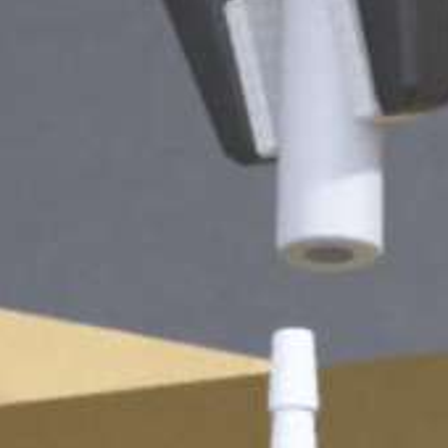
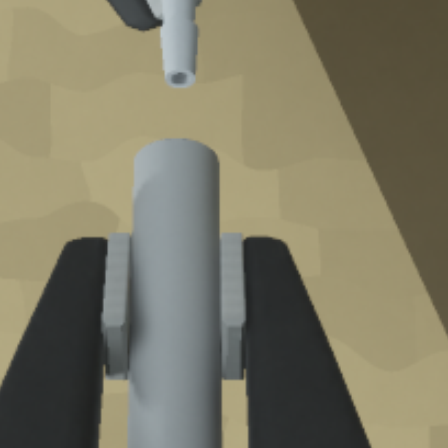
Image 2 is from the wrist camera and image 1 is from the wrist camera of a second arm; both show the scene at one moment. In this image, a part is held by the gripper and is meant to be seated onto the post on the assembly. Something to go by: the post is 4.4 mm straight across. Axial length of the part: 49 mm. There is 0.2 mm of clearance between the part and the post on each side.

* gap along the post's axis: 8.2 mm
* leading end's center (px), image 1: (328, 255)
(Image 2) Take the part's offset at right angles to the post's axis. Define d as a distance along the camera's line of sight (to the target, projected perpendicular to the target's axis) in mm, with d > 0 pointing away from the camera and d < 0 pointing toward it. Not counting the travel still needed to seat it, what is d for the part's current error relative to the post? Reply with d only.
4.1
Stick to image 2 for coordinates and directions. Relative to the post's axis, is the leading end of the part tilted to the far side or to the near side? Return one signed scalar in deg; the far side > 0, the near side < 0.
-1
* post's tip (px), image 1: (292, 334)
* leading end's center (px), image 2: (176, 160)
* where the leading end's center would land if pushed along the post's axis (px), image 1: (329, 343)
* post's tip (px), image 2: (180, 78)
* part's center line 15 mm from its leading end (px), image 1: (331, 98)
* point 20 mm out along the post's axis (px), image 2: (182, 231)
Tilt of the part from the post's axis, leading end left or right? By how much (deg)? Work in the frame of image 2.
1° right
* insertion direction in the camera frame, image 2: [-0.02, -0.87, 0.49]
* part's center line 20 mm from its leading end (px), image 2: (175, 320)
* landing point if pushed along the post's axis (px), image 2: (175, 101)
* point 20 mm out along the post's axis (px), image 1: (292, 120)
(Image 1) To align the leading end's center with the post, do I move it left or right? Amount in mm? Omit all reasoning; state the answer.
3.2 mm left
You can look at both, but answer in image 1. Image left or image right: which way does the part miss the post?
Image right
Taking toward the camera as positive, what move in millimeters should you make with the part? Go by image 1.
2.6 mm
